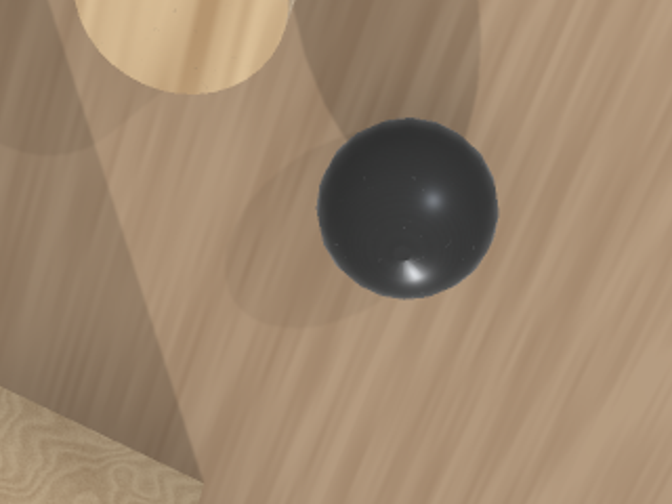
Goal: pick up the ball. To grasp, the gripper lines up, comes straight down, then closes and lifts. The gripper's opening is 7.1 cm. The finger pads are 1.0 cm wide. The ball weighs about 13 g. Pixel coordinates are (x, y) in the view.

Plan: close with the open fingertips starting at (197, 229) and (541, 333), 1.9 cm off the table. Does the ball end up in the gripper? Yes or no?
No
